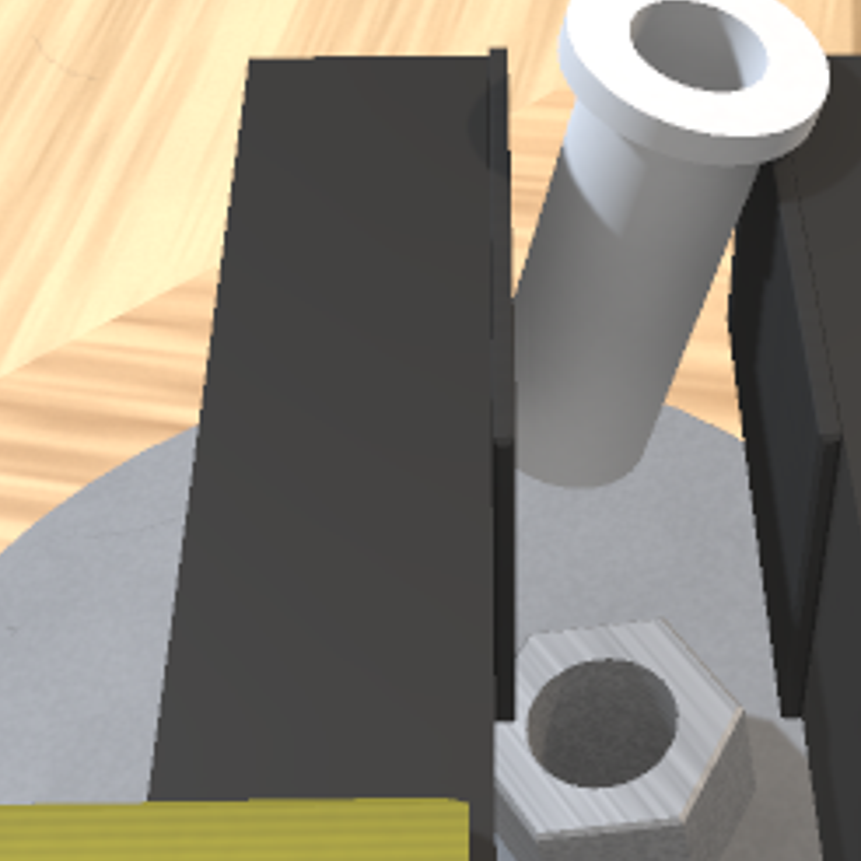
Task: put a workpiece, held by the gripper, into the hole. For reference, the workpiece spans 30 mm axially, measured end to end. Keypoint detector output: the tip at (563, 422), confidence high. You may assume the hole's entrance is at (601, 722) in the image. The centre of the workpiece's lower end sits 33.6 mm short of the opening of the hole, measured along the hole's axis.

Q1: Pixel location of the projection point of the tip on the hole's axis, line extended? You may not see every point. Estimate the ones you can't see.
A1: (530, 415)
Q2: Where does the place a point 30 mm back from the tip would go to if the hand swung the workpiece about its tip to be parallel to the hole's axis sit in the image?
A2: (480, 40)
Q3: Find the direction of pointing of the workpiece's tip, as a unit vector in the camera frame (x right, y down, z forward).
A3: [-0.23, 0.69, 0.68]
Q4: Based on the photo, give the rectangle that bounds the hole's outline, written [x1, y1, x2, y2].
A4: [526, 658, 678, 788]
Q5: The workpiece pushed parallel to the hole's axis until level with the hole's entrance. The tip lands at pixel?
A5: (630, 729)
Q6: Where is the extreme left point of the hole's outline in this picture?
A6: (526, 739)
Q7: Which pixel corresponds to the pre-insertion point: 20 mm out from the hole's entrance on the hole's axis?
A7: (562, 551)
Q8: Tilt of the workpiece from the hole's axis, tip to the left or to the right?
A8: left
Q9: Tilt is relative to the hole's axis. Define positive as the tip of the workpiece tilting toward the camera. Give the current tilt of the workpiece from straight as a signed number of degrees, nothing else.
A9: -4
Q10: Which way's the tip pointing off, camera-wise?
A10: Away from the camera.
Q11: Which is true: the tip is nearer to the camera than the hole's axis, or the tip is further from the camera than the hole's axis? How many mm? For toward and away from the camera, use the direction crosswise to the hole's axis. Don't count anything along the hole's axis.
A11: nearer, 1 mm
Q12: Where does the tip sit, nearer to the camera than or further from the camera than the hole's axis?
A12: nearer
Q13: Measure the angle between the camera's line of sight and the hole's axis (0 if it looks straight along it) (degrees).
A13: 35 degrees
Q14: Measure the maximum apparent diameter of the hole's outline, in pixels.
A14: 154 px
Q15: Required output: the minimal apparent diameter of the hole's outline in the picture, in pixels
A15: 127 px
